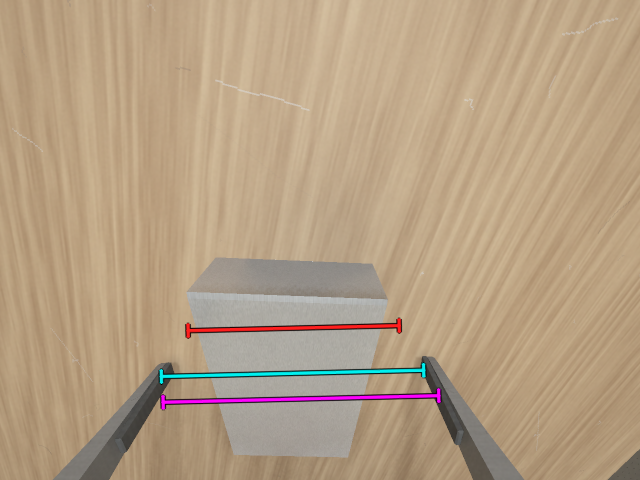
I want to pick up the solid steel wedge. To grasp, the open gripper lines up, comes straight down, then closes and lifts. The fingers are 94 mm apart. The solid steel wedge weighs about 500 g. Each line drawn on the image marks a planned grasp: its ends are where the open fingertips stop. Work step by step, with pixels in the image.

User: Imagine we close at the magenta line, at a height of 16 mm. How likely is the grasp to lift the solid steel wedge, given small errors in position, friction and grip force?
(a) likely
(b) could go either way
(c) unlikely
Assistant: Open fingertips: [163, 402] and [438, 395]
Way in: clear.
Between the pads: nothing. They close 2 mm short of it.
Answer: c
